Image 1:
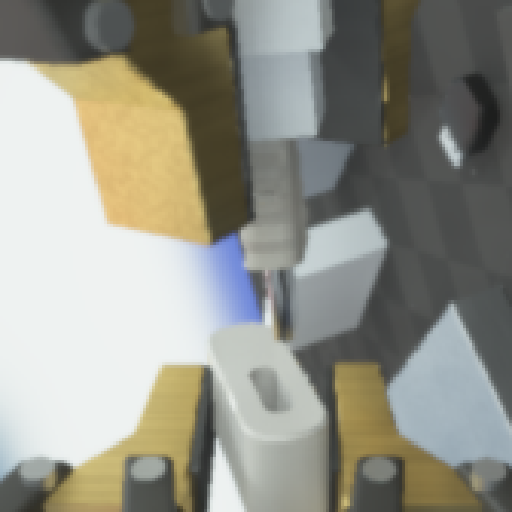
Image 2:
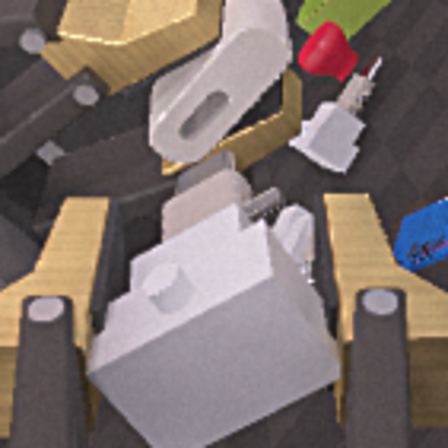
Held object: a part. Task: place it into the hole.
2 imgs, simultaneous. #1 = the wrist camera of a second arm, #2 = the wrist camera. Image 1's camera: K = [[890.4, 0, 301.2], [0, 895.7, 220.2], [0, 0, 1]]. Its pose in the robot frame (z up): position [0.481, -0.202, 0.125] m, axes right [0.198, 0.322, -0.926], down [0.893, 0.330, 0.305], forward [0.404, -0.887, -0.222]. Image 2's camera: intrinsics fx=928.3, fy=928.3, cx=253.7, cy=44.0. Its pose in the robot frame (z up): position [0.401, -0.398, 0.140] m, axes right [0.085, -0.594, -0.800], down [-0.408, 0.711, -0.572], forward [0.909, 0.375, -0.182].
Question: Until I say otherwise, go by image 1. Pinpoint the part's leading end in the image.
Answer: (286, 325)
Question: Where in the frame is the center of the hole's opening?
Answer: (270, 388)
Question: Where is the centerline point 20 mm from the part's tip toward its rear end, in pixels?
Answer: (271, 191)
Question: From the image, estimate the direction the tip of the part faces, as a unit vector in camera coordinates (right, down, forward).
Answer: [0.10, 0.95, 0.28]
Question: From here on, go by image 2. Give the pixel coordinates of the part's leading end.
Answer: (205, 167)
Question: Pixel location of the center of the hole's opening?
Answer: (203, 116)
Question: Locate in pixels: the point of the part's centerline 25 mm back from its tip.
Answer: (210, 250)
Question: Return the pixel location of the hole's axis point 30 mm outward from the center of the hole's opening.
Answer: (205, 219)
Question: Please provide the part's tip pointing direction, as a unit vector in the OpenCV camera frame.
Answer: [-0.08, -0.41, 0.91]
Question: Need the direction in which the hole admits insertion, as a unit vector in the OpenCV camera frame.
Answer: [-0.06, -0.50, 0.86]
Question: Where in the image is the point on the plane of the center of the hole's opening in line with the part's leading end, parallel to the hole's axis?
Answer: (204, 131)
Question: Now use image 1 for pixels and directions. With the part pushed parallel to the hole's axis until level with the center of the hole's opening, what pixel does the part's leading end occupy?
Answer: (289, 395)
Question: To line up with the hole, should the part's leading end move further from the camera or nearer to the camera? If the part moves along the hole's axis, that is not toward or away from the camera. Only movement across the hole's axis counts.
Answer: further
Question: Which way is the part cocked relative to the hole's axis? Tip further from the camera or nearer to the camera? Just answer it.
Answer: nearer
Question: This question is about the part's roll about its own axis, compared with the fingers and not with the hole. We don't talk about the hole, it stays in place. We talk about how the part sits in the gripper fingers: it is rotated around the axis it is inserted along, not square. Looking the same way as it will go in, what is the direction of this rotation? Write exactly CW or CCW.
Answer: CCW
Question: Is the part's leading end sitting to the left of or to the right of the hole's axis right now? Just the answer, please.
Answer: right
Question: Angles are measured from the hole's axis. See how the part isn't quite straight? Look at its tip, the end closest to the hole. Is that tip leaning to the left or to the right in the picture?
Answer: Right
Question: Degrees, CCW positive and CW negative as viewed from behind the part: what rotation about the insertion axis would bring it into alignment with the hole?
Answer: 21°
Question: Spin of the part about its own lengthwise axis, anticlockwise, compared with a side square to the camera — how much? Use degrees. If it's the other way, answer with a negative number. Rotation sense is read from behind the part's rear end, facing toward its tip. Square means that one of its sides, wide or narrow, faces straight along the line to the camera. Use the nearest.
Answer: -8
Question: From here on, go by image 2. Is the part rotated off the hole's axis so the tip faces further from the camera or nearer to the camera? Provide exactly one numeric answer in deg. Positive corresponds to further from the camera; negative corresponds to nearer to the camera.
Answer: 6
